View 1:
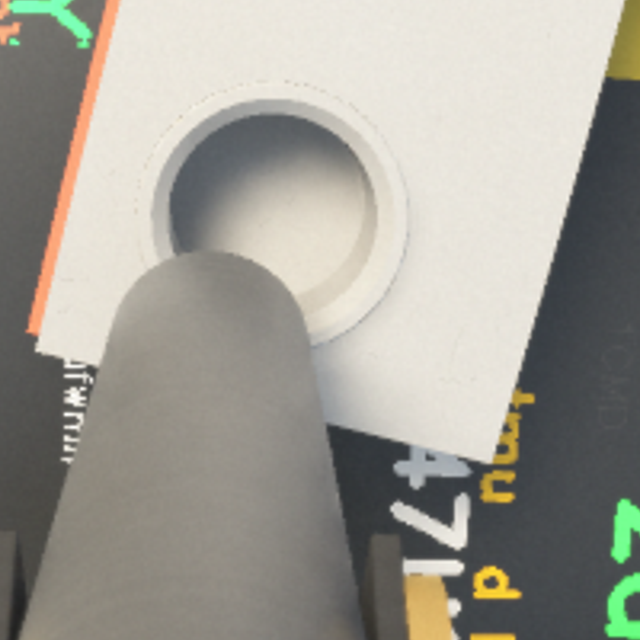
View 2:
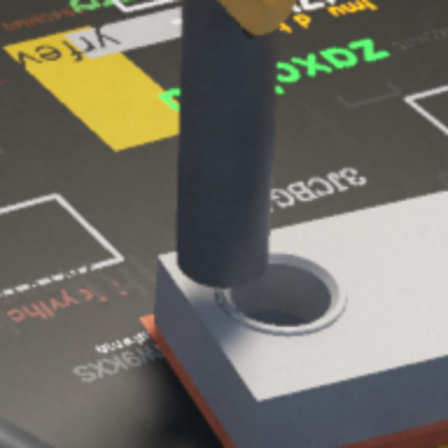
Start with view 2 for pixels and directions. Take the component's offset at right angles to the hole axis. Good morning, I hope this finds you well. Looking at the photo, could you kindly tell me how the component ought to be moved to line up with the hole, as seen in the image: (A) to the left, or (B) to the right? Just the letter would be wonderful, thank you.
B

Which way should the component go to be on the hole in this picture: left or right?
right

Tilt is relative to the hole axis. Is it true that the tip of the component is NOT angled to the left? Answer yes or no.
yes

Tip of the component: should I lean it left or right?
Left.

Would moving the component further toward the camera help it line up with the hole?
No

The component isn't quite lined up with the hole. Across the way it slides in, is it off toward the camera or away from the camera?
toward

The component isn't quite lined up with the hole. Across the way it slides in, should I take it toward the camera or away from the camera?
away
